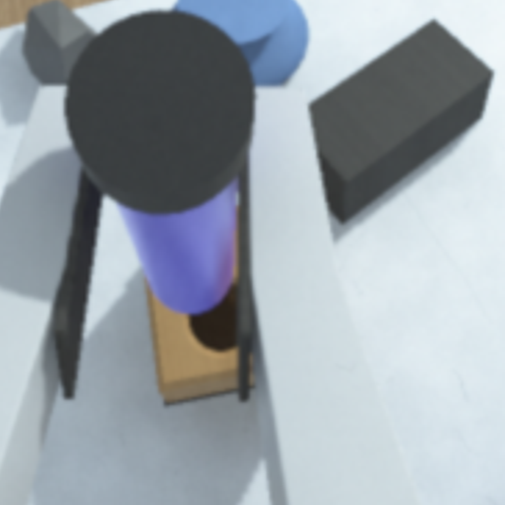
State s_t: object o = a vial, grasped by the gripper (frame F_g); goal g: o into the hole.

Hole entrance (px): x=220, y=314
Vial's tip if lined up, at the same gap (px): x=218, y=260
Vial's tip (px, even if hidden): x=190, y=266
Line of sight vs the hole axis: 7 deg
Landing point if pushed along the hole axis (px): x=199, y=319
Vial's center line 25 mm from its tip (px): x=186, y=242
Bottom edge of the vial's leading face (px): x=189, y=309
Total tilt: 0 deg
